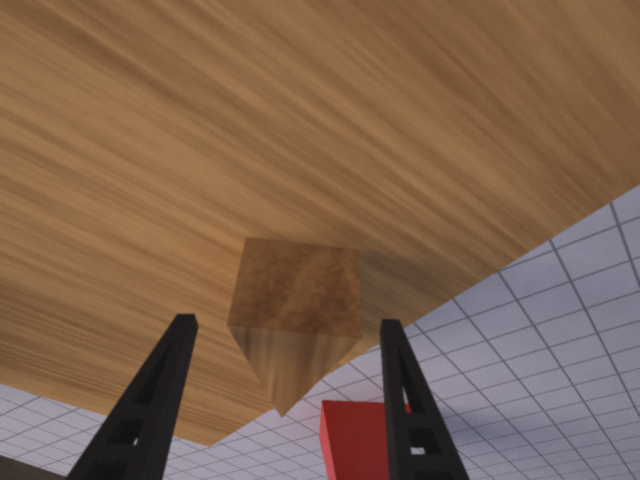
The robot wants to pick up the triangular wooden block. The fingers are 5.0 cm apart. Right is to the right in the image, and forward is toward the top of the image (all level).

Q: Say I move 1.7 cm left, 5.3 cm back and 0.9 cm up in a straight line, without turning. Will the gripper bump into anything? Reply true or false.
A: false
